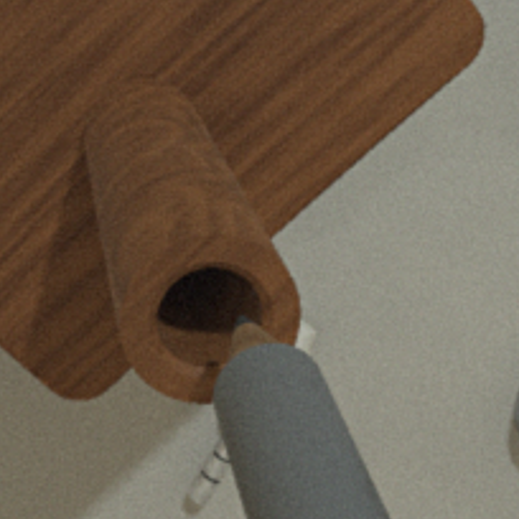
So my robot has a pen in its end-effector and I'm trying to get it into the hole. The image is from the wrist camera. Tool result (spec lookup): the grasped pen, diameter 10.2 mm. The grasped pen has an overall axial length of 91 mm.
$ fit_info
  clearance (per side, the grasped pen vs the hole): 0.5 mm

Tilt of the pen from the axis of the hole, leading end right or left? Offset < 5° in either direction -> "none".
none

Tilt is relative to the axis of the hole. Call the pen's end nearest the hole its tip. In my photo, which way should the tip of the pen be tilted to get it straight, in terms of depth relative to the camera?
Away from the camera

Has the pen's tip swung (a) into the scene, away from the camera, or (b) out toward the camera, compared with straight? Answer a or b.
b

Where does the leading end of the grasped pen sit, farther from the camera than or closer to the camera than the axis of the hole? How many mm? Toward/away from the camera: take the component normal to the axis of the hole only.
0.7 mm closer

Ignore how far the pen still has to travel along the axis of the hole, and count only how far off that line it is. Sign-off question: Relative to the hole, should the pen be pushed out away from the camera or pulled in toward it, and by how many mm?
Out away from the camera, 0.7 mm

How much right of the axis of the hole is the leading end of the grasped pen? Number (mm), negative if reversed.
+2.9

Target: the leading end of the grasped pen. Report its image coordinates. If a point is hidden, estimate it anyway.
[241, 320]

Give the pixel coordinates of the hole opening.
[211, 321]

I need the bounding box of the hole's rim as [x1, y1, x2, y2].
[157, 270, 264, 370]

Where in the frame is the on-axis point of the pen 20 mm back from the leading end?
[278, 418]

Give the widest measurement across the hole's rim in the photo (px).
108

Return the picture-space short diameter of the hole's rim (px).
98

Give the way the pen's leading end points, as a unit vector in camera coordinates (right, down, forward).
[-0.29, -0.50, 0.82]

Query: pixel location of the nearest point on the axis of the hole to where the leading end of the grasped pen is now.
[217, 337]

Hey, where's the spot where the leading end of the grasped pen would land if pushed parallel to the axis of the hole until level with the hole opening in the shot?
[235, 305]

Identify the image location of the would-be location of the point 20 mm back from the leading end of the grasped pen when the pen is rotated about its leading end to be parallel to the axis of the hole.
[281, 409]
